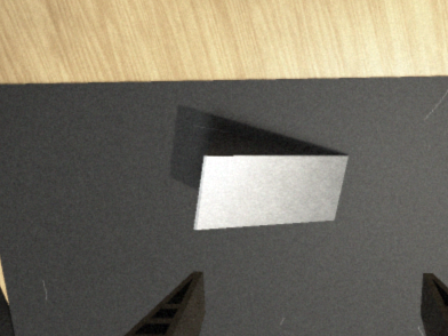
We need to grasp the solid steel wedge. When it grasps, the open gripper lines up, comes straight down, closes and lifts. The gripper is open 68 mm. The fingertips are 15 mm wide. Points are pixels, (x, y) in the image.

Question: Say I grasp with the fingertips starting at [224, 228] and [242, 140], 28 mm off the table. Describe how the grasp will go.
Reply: It's held firmly, and lifts cleanly.
